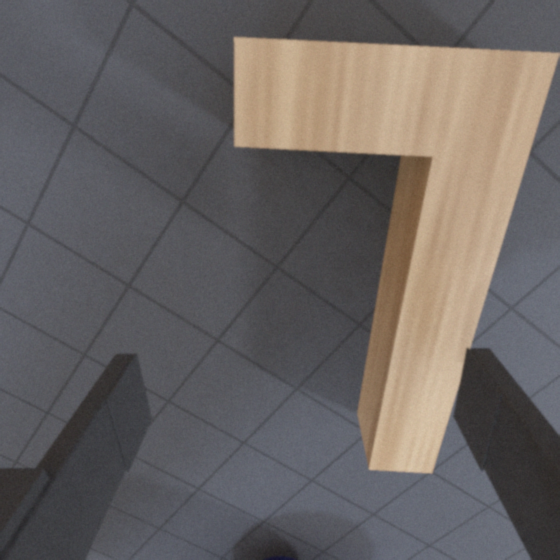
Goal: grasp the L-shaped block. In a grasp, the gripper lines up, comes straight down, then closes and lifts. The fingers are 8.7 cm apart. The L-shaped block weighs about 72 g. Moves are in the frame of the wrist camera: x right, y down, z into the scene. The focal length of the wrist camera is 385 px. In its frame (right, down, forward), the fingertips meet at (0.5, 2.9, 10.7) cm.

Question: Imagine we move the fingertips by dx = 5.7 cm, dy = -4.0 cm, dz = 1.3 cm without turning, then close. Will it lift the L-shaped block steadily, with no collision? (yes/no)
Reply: yes

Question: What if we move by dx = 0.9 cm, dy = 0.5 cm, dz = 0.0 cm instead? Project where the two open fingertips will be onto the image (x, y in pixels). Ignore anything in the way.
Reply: (177, 406) and (492, 403)

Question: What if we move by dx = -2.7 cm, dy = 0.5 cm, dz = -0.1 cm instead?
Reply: (46, 407) and (359, 404)

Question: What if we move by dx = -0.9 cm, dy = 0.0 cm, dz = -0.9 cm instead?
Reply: (98, 397) and (441, 393)

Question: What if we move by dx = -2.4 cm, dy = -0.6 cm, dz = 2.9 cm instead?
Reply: (105, 349) and (351, 345)
